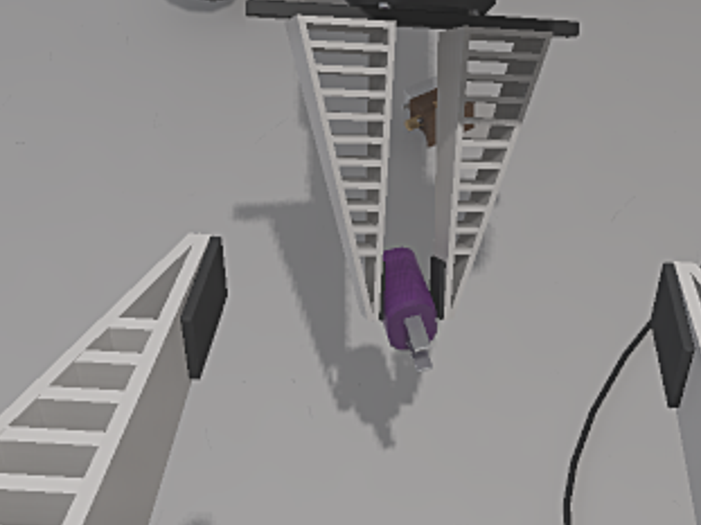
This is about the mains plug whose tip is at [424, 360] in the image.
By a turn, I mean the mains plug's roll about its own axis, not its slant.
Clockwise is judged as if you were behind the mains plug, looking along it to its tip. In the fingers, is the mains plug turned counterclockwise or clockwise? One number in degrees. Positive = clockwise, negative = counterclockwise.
15
